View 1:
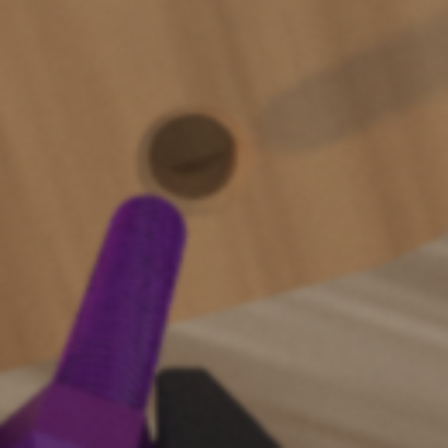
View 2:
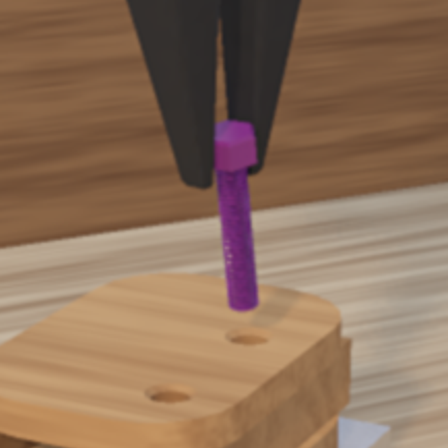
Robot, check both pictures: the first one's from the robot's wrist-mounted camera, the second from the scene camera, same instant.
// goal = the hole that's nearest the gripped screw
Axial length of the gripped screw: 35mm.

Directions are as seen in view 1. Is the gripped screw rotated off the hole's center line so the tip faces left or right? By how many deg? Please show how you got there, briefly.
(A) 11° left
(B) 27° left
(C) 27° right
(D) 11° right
Tip at (148, 229)
20 mm back along its center line: (106, 371)
If it were straight, that would be at (166, 359)
The difference has a component of 61.5 px left
At about 16.2 px/mm, that's 61.5 / 16.2 = 3.8 mm
Its rear end leans asin(3.8 / 20) = 11° that way, so its tip points right
=> D
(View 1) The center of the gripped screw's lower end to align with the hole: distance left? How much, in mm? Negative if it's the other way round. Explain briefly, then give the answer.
Tip at (148, 229), hole at (194, 161)
Gap along the axis ≈ 8.0 mm
Pushed straight in, it lands at (143, 189)
Its miss has a component of 55.1 px left
Scale that way ≈ 12.53 px/mm
Offset = 55.1 / 12.53 = 4.4 mm
=> -4.4
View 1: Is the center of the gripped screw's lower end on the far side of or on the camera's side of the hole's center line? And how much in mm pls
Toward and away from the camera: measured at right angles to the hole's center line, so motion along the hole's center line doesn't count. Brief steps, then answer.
View 1: tip at (148, 229), hole at (194, 161)
View 2: tip at (243, 304), hole at (249, 336)
Let g be the gap along the axis, d the offset away from view 1's camera, and s the offset to the right in view 1
s ≈ -4.4 mm
In view 1 it looks 4.1 mm out along the axis: 0.36 g + 0.93 d + 0.05 s = 4.1
In view 2 it looks 5.9 mm out along the axis: 0.94 g - 0.18 d + 0.3 s = 5.9
Solving: g = 8.0 mm, d = 1.6 mm
=> Far side, 1.6 mm
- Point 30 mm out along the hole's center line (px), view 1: (236, 340)
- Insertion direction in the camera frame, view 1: [0.00, -0.18, 0.98]
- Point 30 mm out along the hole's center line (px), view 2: (250, 184)
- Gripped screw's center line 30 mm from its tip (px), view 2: (230, 159)
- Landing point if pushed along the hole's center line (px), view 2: (243, 344)
